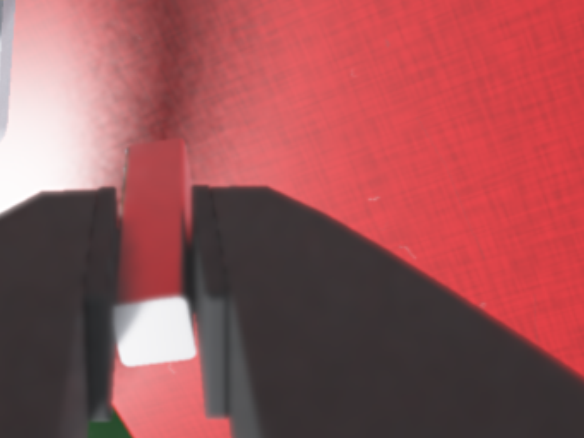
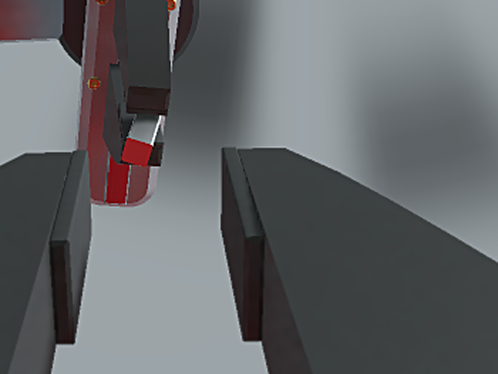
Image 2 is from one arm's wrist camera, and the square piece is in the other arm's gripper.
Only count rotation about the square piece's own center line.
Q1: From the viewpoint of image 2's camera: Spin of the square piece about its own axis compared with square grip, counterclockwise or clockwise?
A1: Clockwise
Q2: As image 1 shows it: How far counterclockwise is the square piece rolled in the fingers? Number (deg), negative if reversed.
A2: 8.9
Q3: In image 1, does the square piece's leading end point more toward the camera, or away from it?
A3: Away
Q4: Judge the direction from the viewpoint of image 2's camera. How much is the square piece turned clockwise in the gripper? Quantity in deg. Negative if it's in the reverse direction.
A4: 8.9
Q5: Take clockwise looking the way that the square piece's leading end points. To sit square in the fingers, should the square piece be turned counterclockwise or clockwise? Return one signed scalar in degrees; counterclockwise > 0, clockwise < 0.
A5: -8.9
